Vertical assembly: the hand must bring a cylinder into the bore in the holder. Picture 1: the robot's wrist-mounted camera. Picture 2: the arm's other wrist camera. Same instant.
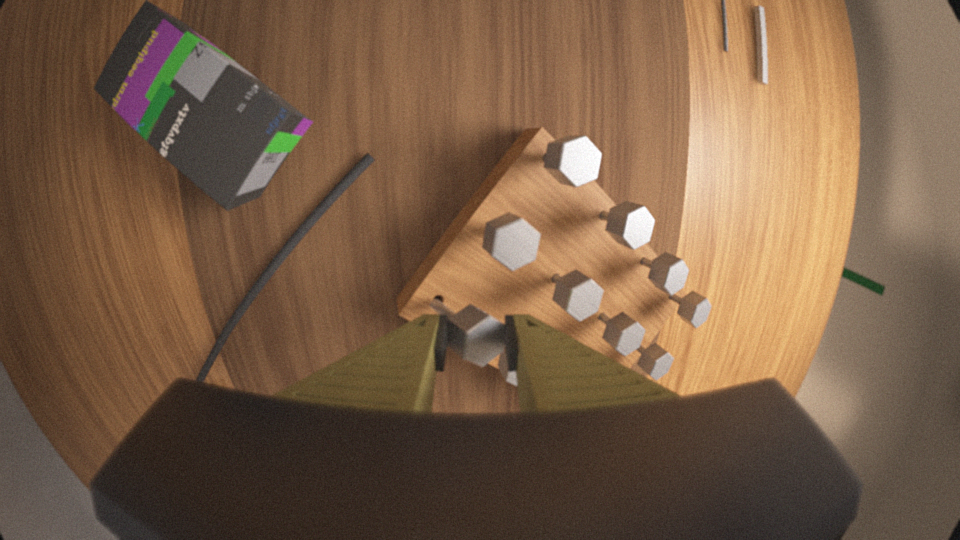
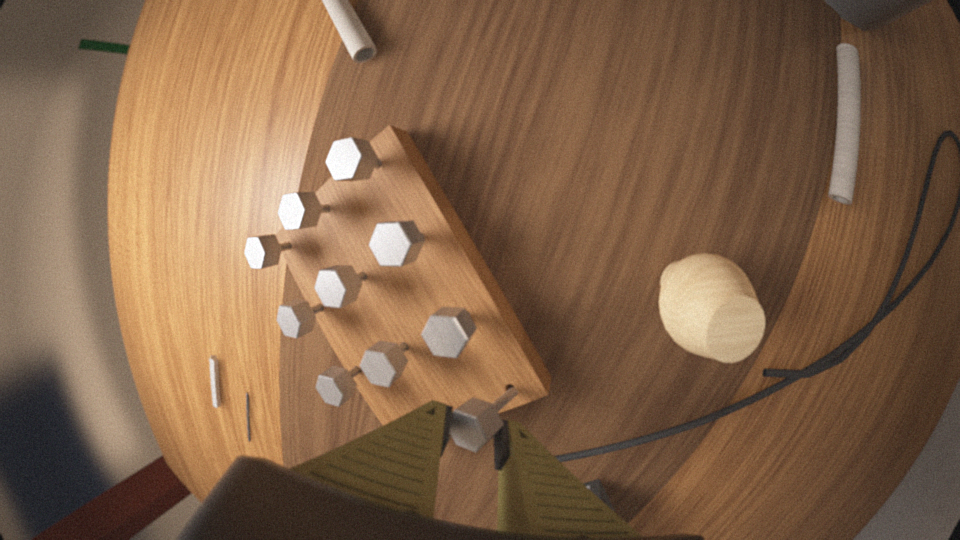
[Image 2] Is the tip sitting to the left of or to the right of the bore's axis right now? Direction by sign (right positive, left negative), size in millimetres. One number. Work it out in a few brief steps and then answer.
Tip at [513, 391], bore at [509, 388]
Gap along the axis ≈ 2.0 mm
Pushed straight in, it lands at [514, 389]
Its miss has a component of 4.6 px right
Scale that way ≈ 2.4 px/mm
Offset = 4.6 / 2.4 = 1.9 mm
=> 1.9
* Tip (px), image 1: [434, 304]
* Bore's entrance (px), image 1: [438, 300]
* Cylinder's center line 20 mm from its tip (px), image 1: [461, 324]
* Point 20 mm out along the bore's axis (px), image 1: [449, 325]
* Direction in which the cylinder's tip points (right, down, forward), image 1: [-0.54, -0.25, 0.80]
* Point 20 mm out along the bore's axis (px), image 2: [498, 415]
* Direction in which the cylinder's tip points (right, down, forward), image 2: [0.55, -0.12, 0.83]
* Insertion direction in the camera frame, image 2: [0.29, -0.20, 0.94]
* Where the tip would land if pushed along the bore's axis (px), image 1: [433, 301]
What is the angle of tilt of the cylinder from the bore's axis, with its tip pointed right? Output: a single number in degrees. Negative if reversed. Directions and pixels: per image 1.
-17
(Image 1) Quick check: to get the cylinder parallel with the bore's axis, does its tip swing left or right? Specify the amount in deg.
17° right
